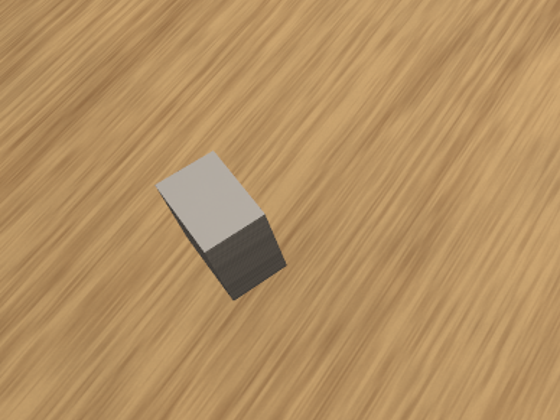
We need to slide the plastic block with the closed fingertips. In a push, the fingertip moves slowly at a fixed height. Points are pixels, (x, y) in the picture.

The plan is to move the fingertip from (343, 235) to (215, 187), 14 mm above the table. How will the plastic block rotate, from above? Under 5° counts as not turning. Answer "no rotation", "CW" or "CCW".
CCW
